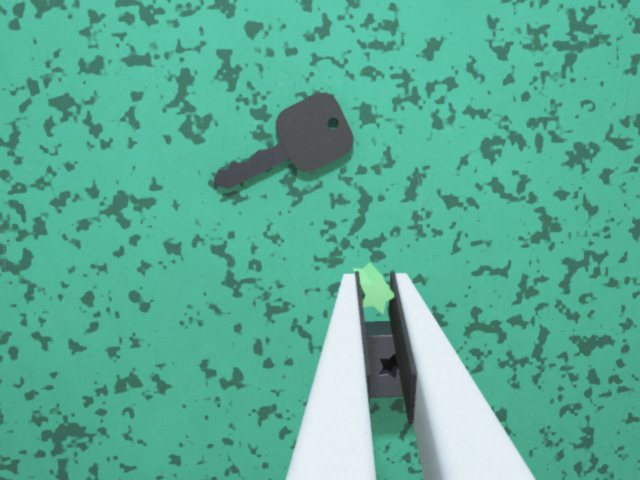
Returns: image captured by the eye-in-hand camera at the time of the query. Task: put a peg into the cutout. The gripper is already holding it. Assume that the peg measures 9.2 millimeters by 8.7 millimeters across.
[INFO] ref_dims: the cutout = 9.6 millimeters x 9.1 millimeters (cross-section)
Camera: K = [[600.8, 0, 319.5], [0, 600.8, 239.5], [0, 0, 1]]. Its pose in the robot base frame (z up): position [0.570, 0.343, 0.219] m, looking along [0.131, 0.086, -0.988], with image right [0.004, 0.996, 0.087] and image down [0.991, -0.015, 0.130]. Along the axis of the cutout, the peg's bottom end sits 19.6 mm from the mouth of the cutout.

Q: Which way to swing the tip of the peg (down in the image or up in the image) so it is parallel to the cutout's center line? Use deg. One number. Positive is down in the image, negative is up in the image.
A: -4.9

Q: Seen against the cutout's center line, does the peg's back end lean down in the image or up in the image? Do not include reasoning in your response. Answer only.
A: up

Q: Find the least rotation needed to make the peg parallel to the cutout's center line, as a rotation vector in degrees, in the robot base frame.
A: [-5, 5, 0]

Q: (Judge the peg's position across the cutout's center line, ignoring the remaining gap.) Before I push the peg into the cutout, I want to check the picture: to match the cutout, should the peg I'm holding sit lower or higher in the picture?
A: lower

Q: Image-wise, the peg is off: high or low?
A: High

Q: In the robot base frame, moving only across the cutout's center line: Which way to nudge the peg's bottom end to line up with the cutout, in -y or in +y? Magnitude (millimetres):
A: 12.7 mm +y

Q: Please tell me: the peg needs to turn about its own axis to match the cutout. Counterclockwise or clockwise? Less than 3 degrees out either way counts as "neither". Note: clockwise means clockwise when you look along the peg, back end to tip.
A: neither

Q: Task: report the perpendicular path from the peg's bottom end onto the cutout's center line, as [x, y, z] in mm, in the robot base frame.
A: [36.0, 12.7, 0.0]

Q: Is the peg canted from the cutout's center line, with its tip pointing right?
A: yes

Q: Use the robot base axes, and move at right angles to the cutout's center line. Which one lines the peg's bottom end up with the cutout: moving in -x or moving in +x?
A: +x

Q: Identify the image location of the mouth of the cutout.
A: (391, 366)

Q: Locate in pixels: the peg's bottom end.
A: (365, 277)

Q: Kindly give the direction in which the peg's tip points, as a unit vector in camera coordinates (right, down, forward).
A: [0.01, -0.05, 1.00]

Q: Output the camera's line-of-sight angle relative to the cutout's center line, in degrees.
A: 22.6

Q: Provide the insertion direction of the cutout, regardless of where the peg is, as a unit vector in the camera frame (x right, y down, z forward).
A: [-0.09, -0.13, 0.99]

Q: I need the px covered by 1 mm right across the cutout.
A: 2.8

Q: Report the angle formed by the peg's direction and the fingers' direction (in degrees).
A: 23.4

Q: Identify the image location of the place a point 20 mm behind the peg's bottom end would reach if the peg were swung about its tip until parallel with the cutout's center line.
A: (376, 290)

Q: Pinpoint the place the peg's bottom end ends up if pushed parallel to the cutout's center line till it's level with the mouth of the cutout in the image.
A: (355, 266)
